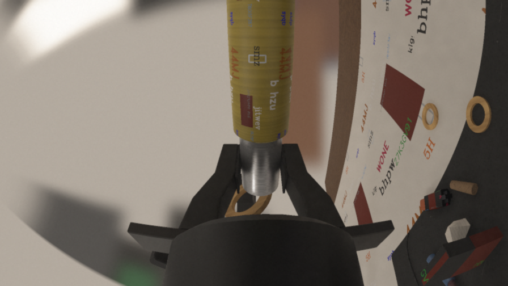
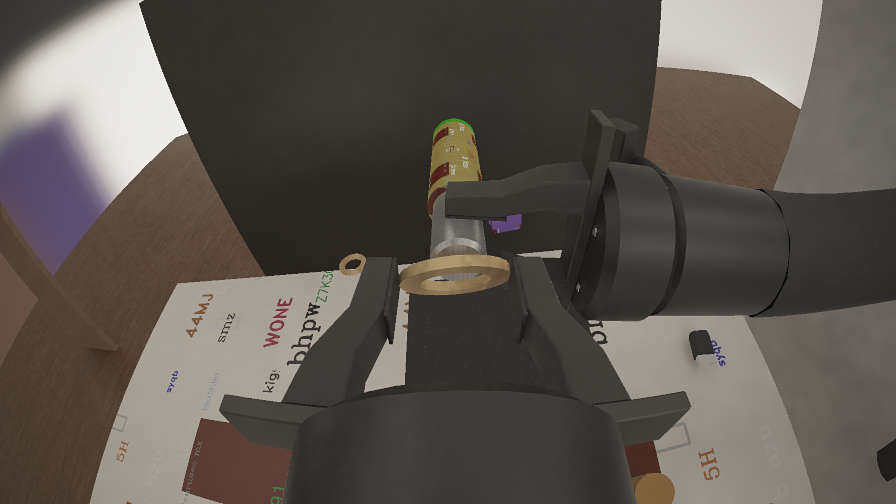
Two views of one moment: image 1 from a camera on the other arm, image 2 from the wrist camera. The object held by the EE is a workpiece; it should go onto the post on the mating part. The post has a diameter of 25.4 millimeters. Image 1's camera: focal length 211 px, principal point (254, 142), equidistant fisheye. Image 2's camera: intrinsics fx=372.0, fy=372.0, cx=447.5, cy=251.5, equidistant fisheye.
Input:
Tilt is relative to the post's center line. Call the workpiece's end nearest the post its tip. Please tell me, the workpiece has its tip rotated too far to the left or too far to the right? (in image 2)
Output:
Too far to the left.

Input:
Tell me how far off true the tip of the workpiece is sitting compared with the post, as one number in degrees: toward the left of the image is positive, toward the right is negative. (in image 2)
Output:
4°

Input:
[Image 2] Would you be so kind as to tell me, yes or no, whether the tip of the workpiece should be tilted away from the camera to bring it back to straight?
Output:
Yes

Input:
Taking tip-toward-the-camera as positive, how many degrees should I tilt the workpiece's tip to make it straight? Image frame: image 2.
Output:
-32 degrees

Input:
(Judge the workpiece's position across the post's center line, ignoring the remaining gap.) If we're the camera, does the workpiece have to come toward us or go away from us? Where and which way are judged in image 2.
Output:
away from us

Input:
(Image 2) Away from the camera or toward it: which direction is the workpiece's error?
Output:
Toward the camera.
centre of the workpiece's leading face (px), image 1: (245, 198)
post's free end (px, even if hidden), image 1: (260, 184)
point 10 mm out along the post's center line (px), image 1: (260, 194)
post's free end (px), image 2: (458, 264)
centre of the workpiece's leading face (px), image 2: (454, 272)
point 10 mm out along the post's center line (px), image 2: (459, 279)
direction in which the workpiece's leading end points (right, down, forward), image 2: [-0.09, -0.94, 0.32]
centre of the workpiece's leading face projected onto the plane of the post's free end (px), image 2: (453, 243)
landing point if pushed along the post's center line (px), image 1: (244, 182)
